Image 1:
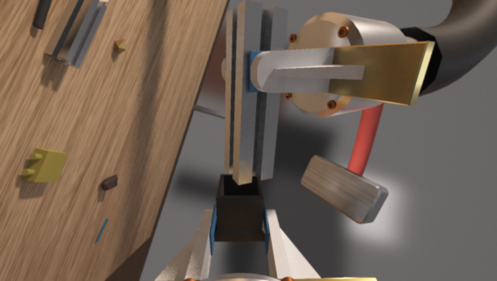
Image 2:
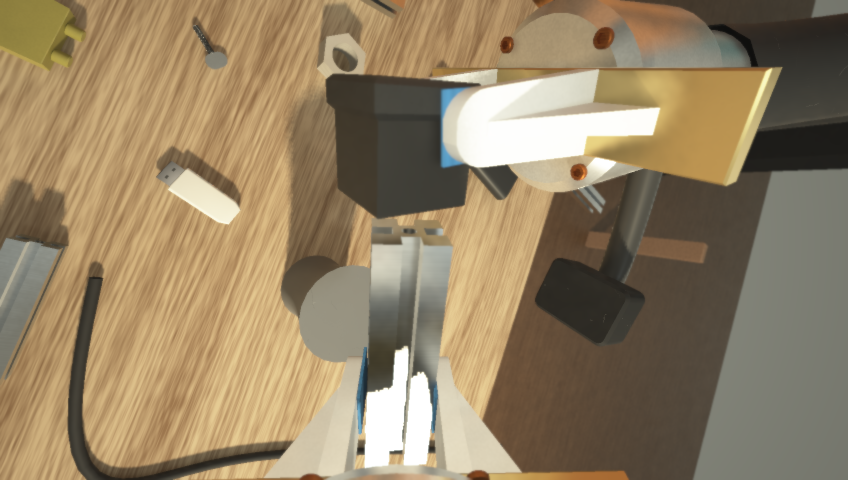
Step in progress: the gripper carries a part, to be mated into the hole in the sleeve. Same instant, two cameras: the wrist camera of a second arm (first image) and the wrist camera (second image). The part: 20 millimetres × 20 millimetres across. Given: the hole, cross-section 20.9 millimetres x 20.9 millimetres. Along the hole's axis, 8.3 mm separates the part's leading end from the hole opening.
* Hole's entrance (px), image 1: (240, 184)
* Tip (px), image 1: (247, 173)
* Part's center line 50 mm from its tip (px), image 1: (252, 79)
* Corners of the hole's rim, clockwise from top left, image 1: (223, 175), (257, 175), (259, 195), (220, 195)
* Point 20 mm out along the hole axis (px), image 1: (240, 152)
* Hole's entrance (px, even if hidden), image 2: (399, 198)
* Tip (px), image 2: (409, 231)
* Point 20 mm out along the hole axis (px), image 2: (396, 263)
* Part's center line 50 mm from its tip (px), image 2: (398, 375)
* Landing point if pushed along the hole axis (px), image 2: (410, 201)
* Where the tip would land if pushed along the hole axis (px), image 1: (247, 185)
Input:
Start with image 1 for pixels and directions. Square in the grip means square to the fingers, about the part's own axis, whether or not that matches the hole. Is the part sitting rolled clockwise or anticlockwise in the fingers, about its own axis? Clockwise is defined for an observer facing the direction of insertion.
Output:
Clockwise
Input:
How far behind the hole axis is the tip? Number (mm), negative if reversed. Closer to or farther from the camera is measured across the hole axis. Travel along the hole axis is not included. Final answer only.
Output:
-1
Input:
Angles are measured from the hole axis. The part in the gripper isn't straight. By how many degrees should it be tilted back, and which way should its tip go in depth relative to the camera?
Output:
2.3°, tip away from the camera
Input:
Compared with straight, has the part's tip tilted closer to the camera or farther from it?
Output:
Closer to the camera.
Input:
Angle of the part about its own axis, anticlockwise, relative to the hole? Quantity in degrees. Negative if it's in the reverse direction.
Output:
24.6
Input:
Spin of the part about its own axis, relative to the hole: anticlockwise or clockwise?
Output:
Anticlockwise
